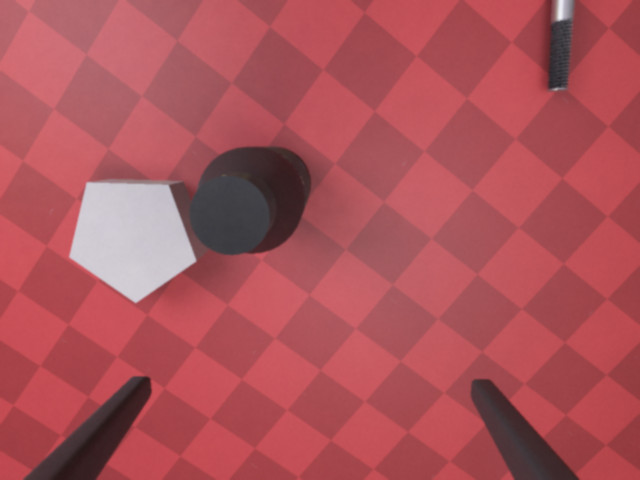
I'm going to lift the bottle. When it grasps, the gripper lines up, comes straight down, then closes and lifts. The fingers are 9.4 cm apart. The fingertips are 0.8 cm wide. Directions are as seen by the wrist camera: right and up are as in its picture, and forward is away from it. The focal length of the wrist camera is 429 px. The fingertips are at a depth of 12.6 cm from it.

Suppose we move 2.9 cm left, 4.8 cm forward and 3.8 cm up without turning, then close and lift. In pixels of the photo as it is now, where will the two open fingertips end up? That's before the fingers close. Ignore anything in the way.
[127, 252] and [358, 253]

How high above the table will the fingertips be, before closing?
11.1 cm

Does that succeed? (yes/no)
no
